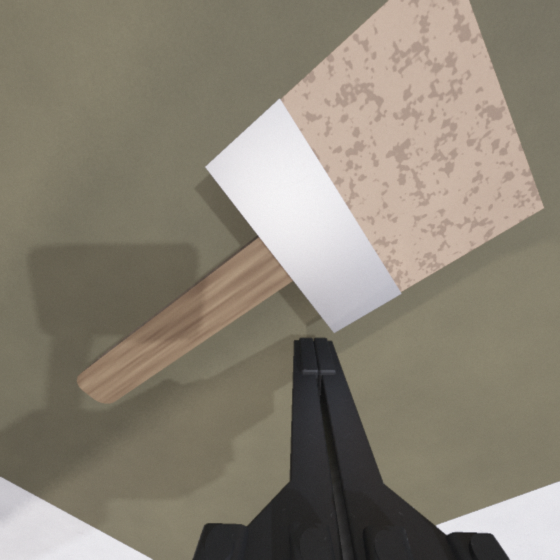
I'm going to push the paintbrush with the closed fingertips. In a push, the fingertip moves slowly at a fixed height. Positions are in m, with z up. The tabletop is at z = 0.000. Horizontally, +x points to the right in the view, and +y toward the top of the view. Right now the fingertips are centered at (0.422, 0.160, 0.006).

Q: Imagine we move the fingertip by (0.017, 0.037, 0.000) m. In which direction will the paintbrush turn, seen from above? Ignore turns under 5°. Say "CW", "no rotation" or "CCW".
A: CCW

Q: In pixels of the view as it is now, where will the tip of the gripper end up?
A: (365, 270)

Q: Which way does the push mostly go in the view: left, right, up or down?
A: up
